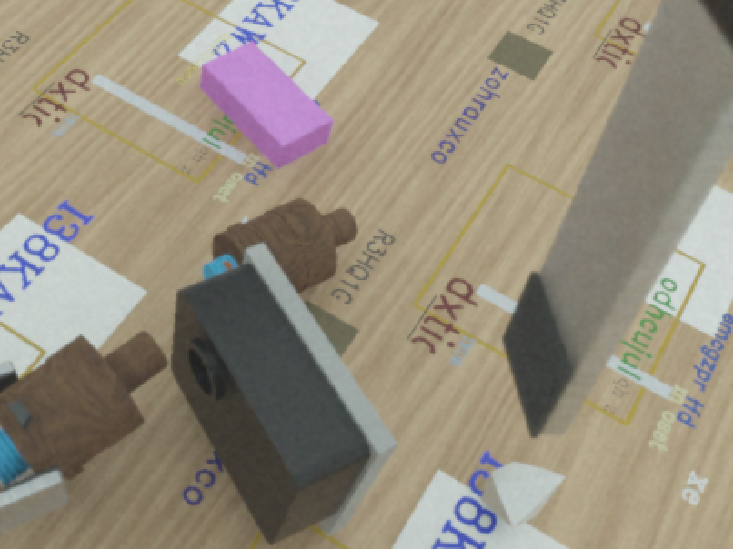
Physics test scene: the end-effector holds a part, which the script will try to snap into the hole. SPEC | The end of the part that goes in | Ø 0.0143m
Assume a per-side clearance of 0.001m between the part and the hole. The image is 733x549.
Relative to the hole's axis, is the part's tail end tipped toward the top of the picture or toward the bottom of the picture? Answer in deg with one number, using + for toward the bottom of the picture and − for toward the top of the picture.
13
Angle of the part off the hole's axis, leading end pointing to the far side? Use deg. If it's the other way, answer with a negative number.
-4
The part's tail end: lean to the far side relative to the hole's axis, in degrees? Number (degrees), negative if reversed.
4
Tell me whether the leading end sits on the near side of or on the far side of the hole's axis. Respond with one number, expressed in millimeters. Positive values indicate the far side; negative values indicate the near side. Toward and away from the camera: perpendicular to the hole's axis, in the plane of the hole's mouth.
5.6
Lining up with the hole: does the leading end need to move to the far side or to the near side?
Near side
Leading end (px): (155, 347)
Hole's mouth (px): (199, 372)
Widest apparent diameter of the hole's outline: 51 px
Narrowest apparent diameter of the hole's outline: 14 px
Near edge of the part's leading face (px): (159, 346)
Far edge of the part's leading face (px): (152, 349)
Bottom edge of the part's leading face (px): (168, 364)
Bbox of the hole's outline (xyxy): [188, 348, 211, 395]
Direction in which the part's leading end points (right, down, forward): [0.80, -0.57, 0.18]
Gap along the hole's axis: 8.9 mm
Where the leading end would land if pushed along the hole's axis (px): (180, 337)
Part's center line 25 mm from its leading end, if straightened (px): (85, 377)
